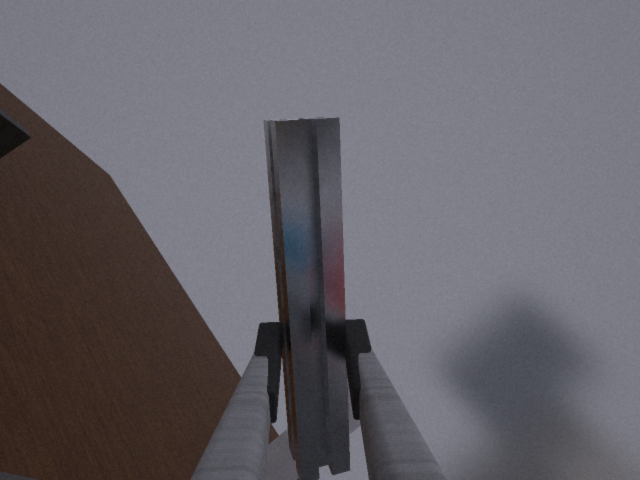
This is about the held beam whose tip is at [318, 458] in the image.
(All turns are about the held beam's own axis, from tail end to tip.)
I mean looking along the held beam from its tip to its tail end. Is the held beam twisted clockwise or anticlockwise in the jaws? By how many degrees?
clockwise, 15°
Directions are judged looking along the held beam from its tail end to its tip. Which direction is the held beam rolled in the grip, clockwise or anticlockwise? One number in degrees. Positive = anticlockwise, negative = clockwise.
+15
